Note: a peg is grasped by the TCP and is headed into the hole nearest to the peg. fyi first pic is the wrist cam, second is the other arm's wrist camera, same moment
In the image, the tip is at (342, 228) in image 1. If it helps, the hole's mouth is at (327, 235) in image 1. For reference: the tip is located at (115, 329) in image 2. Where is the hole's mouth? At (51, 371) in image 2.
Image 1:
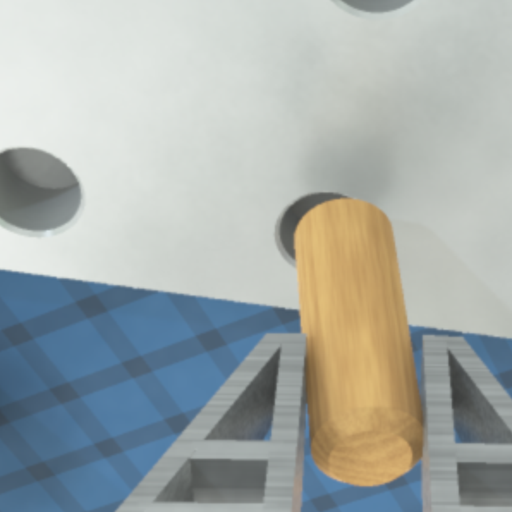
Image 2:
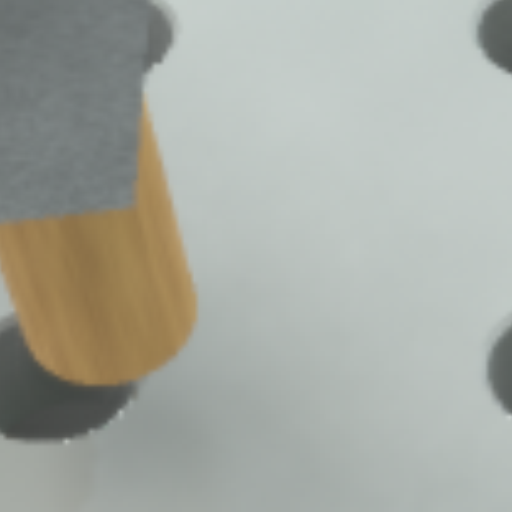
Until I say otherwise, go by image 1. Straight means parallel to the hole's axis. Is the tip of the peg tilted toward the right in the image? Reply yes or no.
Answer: no
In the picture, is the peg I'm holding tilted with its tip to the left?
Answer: Yes
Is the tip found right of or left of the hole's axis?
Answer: right
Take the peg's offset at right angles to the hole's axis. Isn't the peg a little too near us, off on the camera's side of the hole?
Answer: Yes
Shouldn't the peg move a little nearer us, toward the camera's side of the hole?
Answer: No
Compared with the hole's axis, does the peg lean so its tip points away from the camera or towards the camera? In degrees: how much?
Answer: 4° towards
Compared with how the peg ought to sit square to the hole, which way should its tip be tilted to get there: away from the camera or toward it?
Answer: Away from the camera
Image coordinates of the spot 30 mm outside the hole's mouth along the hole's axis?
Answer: (317, 407)
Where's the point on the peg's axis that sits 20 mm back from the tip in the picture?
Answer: (357, 352)
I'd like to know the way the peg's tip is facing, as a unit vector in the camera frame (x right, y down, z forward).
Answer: [-0.11, -0.67, 0.73]
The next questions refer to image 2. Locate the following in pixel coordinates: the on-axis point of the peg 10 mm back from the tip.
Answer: (84, 231)
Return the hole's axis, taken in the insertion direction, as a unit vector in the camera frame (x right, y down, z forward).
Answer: [0.01, 0.63, 0.78]
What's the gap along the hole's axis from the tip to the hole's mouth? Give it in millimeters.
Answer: 5.3 mm
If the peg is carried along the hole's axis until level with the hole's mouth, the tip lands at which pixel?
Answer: (125, 383)
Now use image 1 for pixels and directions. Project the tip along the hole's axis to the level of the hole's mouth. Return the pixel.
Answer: (344, 202)
